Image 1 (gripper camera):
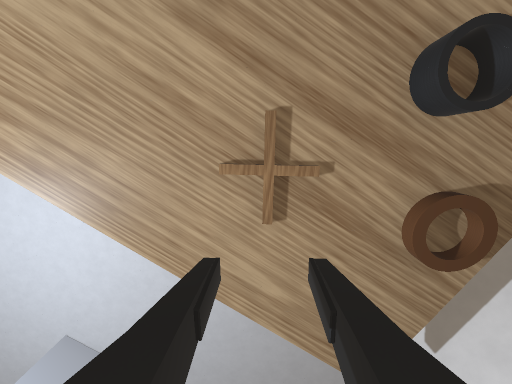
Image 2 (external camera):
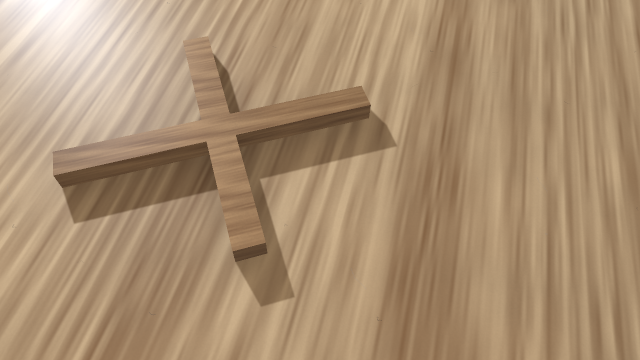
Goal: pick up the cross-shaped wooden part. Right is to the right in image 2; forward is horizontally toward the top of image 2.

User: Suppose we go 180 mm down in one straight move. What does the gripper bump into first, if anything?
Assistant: Nothing
